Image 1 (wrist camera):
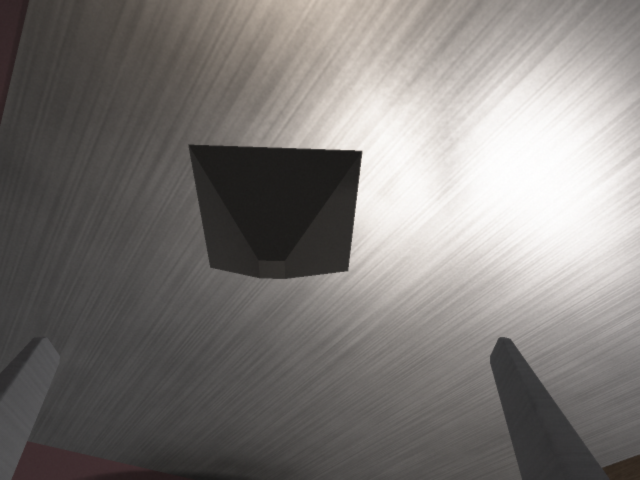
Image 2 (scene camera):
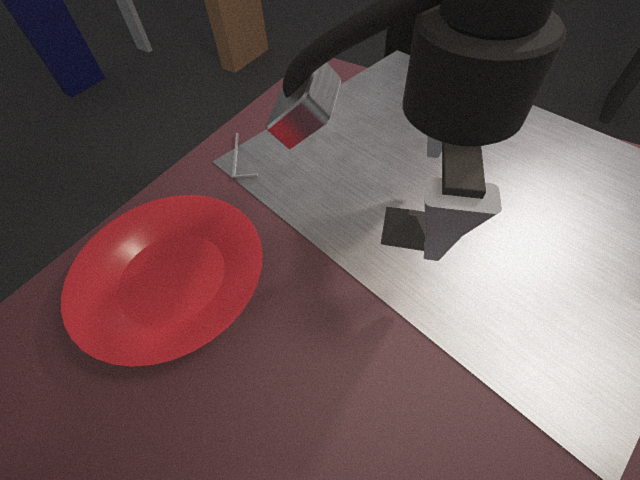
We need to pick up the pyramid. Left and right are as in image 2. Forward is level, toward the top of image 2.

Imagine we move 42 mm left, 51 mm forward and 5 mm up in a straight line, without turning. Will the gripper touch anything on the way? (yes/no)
no
